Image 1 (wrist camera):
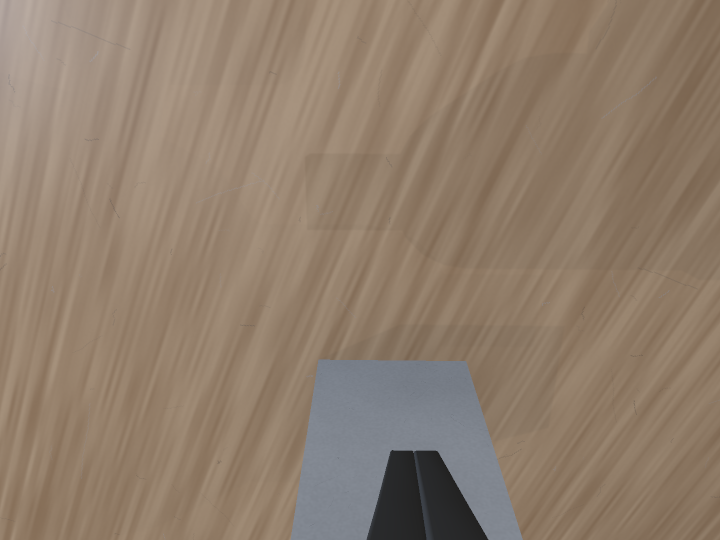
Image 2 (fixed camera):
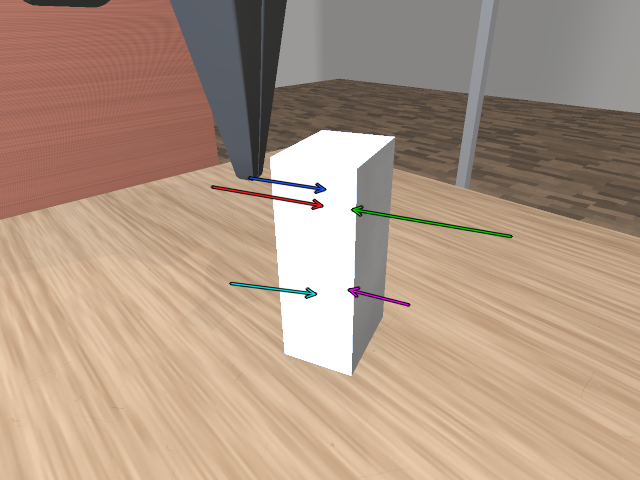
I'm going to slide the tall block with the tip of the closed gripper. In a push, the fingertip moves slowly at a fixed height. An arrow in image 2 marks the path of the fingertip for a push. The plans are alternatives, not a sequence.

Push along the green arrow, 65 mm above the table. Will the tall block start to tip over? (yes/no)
yes

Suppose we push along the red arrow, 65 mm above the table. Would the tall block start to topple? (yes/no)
yes
